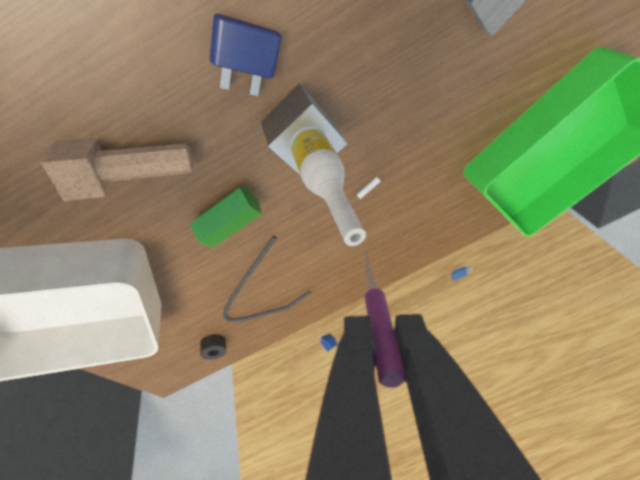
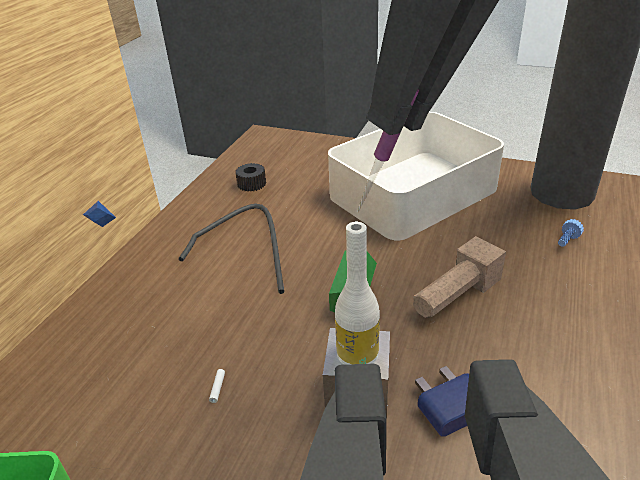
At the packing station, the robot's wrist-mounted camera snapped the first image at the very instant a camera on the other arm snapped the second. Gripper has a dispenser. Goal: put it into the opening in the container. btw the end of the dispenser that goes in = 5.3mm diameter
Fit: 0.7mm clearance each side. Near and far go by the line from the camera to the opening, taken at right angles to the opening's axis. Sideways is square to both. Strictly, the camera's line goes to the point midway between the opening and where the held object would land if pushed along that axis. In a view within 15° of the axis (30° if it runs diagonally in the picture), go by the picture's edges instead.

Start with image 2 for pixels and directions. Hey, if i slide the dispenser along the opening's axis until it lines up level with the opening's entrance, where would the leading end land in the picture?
[357, 229]
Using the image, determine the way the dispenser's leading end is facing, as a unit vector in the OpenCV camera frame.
[-0.30, 0.77, 0.56]
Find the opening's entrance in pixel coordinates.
[356, 227]
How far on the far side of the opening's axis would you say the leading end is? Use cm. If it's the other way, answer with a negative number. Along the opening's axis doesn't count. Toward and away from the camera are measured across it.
-0.21
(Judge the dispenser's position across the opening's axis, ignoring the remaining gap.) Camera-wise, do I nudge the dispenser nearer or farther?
farther
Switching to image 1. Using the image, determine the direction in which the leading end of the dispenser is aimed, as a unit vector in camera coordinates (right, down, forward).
[0.00, -0.50, 0.87]
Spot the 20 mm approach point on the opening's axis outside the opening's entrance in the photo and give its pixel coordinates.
[368, 263]
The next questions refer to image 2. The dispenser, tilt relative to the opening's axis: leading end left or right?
Left
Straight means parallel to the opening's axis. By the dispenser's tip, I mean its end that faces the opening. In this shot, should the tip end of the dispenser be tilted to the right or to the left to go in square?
It should be tilted to the right.
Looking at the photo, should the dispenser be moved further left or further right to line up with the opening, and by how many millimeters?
Further left, 1.0 mm
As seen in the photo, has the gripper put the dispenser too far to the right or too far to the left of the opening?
It has put it too far to the right.
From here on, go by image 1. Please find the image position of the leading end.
[364, 250]
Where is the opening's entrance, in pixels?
[355, 237]
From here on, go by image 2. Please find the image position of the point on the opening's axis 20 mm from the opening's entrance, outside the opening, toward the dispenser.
[355, 199]
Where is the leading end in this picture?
[357, 211]
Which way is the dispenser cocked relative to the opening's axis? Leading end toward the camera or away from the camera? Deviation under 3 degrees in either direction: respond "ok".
ok
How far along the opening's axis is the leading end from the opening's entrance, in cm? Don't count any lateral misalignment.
1.24 cm
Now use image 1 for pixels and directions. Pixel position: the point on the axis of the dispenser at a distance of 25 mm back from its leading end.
[370, 278]
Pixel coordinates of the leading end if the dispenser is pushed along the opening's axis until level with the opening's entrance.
[357, 234]
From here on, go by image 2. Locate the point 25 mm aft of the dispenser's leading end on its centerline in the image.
[372, 176]
